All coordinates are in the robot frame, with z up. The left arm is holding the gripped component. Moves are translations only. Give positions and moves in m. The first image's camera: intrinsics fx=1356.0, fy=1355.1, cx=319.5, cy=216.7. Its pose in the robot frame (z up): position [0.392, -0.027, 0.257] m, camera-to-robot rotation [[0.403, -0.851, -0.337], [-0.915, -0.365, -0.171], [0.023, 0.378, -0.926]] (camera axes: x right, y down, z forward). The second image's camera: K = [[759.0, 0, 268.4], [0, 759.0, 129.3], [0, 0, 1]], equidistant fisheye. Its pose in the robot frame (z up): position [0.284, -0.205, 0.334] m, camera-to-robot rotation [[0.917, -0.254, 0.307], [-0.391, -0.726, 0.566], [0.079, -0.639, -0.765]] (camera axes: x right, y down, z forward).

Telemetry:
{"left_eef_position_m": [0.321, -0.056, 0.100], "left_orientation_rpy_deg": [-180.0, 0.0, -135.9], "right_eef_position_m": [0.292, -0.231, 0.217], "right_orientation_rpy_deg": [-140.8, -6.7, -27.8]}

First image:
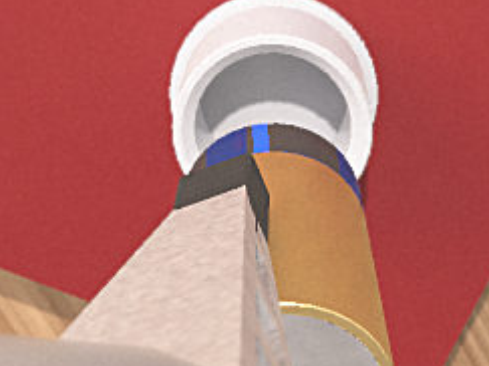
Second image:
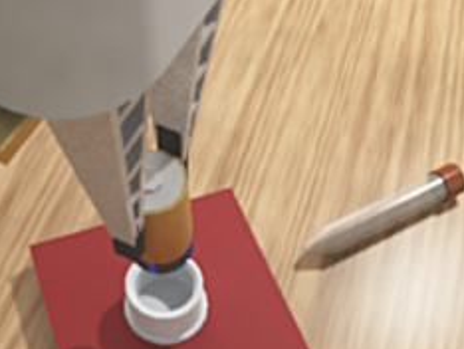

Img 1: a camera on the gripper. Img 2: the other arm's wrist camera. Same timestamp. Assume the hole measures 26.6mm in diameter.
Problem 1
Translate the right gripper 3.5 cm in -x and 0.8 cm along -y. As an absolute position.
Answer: [0.257, -0.239, 0.217]
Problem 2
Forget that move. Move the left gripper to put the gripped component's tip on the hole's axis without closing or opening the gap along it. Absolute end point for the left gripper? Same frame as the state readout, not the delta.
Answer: [0.321, -0.056, 0.100]
